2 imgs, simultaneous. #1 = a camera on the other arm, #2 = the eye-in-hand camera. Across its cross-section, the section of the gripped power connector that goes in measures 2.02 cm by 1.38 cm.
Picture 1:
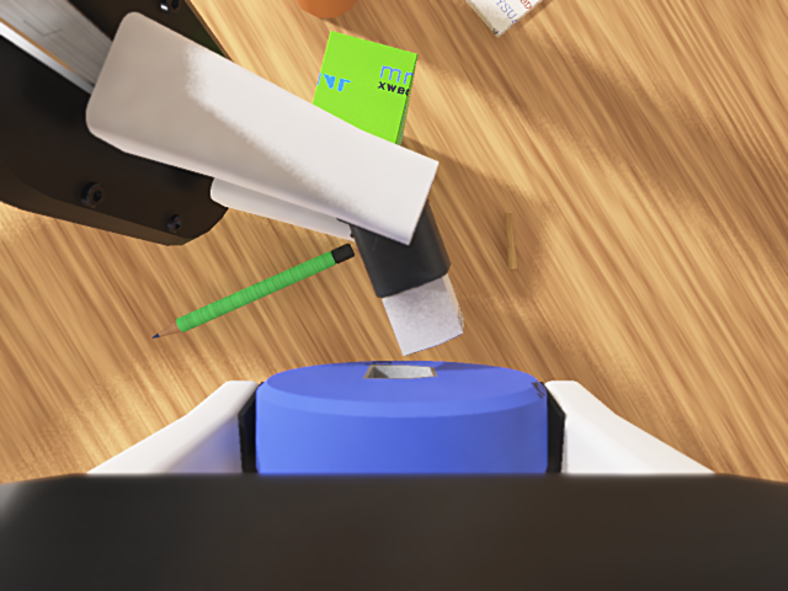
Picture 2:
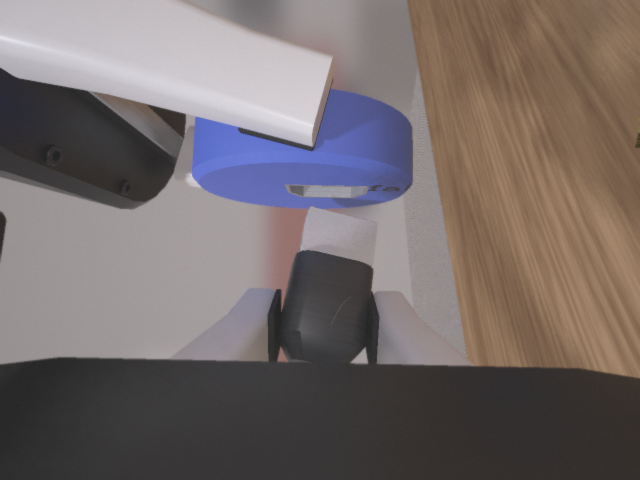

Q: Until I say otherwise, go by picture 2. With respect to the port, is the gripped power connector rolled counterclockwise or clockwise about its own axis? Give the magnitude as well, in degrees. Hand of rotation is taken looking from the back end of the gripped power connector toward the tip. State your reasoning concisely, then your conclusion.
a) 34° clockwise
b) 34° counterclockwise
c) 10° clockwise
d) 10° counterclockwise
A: Across its tip, its midline runs from (306, 216) to (370, 232)
Matched to the port, that would run from (305, 219) to (371, 229)
So it's rolled about 10° clockwise
Final answer: c
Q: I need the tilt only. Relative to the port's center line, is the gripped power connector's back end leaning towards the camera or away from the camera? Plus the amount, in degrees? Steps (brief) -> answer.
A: If it were straight, the gripped power connector would be seen about 82° from end-on
It's seen about 62° from end-on
Its back end leans 82 - 62 = 20° towards the camera, so its tip points away from the camera
Final answer: Towards, 20°
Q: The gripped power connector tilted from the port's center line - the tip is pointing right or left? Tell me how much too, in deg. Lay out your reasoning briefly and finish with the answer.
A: Tip at (338, 224)
30 mm back along its center line: (322, 321)
If it were straight, that would be at (336, 325)
The difference has a component of 14.1 px left
At about 3.55 px/mm, that's 14.1 / 3.55 = 4.0 mm
Its back end leans asin(4.0 / 30) = 8° that way, so its tip points right
Final answer: Right, 8°
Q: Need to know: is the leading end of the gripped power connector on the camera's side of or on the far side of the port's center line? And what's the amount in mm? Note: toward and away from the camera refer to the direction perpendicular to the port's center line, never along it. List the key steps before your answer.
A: Picture 2: tip at (338, 224), port at (327, 191)
Picture 1: tip at (436, 335), port at (401, 371)
Let g be the gap along the axis, d the offset away from picture 2's camera, and s the offset to the right in picture 2
s ≈ 3.7 mm
In picture 2 it looks 9.7 mm out along the axis: 0.98 g + 0.21 d = 9.7
In picture 1 it looks 8.5 mm across the axis (right is positive): 1.0 d - 0.01 s = 8.5
Solving: g = 8.1 mm, d = 8.5 mm
Final answer: Far side, 8.5 mm
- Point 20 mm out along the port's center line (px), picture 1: (401, 285)
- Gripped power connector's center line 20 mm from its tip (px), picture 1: (407, 257)
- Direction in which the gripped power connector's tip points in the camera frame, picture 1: [0.35, 0.93, 0.11]
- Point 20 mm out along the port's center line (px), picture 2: (325, 262)
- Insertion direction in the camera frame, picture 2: [0.02, -0.99, 0.11]
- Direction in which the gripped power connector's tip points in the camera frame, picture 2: [0.16, -0.88, 0.45]
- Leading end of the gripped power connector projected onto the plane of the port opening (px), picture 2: (339, 198)
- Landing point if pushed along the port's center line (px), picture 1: (436, 369)
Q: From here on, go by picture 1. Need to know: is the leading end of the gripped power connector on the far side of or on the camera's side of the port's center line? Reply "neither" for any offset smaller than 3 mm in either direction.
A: Far side
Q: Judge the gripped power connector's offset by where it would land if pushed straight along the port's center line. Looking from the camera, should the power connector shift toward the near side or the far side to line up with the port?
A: Near side
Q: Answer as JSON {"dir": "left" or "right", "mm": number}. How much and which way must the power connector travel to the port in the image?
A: {"dir": "left", "mm": 8.3}
